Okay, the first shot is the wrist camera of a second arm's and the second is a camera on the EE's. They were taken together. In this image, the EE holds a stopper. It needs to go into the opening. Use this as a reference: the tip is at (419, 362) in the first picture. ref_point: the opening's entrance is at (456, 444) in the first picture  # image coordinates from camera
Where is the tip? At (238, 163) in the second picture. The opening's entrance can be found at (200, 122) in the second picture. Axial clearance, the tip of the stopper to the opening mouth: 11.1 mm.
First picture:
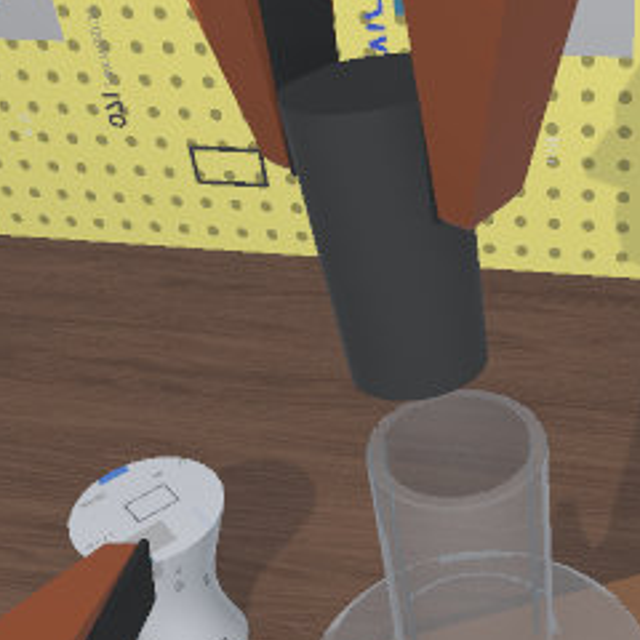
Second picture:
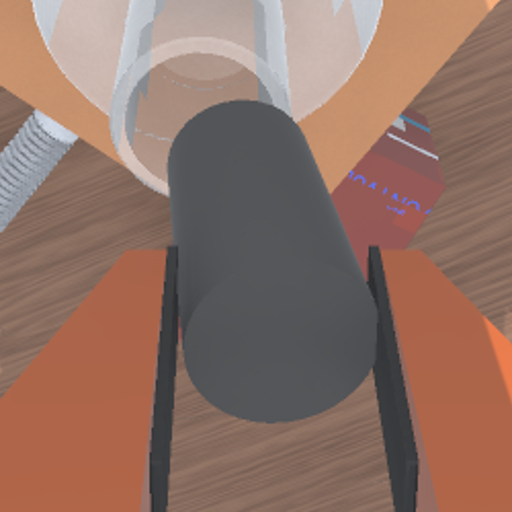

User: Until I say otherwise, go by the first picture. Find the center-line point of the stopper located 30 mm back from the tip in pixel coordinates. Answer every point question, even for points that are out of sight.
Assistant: (376, 130)

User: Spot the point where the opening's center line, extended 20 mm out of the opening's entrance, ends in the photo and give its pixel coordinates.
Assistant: (443, 316)

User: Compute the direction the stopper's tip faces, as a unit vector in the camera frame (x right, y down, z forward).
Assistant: [0.13, 0.83, 0.54]

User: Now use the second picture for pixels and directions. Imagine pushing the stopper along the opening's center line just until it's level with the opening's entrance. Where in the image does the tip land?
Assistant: (238, 124)

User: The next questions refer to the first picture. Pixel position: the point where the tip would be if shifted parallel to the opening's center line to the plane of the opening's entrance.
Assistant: (427, 430)

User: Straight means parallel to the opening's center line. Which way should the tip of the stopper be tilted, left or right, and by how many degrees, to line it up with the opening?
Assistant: Left, 3.2 degrees

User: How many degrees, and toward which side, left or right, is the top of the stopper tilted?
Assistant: 3.2 degrees, left

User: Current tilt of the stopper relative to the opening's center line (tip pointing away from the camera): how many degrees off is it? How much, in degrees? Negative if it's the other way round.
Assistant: -6.7

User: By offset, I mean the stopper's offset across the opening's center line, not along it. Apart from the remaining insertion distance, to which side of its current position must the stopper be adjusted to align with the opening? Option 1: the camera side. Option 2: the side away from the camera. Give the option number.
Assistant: 1

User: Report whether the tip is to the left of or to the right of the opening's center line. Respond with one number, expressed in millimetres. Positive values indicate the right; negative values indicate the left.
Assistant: -3.4

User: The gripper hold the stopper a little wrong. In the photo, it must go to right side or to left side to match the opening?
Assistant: Right side
